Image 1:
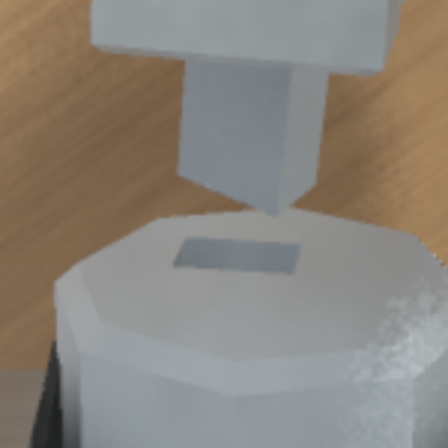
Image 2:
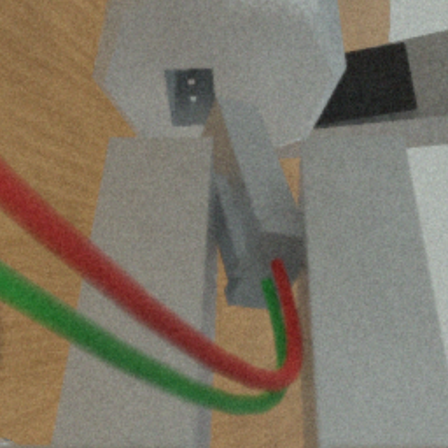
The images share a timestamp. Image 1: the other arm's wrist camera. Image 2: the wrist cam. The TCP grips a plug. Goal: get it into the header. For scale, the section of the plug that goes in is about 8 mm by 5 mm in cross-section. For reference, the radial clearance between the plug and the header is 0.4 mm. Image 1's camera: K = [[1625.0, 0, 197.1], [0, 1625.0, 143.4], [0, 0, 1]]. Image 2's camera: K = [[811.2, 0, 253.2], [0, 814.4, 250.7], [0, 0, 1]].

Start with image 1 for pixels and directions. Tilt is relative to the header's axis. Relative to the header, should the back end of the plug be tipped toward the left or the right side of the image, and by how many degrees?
Toward the left side, 4 degrees

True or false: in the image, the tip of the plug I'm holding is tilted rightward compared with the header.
False

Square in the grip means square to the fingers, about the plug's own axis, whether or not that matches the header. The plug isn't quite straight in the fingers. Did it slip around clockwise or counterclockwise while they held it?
It slipped around clockwise, 21 degrees.

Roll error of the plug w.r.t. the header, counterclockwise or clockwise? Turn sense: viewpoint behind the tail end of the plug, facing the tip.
Clockwise

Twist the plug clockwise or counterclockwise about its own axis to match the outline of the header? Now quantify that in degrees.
24° counterclockwise

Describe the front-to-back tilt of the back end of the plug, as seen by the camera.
Leaning toward the camera

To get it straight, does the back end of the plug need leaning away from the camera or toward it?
Away from the camera

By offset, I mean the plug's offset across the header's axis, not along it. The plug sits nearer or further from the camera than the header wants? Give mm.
Nearer, 4 mm.

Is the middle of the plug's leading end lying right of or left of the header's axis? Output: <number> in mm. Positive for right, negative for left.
1

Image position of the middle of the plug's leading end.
(246, 183)

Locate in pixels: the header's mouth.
(238, 255)

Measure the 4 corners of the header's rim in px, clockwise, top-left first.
(185, 236), (302, 244), (293, 274), (171, 266)

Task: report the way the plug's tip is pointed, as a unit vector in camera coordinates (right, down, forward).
[-0.06, 0.85, 0.52]

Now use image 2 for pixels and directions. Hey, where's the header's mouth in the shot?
(191, 98)

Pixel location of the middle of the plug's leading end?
(224, 128)

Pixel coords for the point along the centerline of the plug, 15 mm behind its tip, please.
(251, 211)

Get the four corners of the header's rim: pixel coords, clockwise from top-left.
(163, 69), (212, 68), (217, 125), (172, 126)

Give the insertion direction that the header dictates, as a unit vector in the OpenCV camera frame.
[-0.01, -0.76, 0.65]

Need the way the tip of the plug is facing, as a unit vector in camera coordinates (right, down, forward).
[-0.21, -0.67, 0.71]

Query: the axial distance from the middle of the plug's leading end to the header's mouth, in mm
7

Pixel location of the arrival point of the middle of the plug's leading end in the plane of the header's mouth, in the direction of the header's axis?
(225, 89)

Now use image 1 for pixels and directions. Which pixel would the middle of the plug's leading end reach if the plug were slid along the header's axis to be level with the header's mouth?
(245, 279)
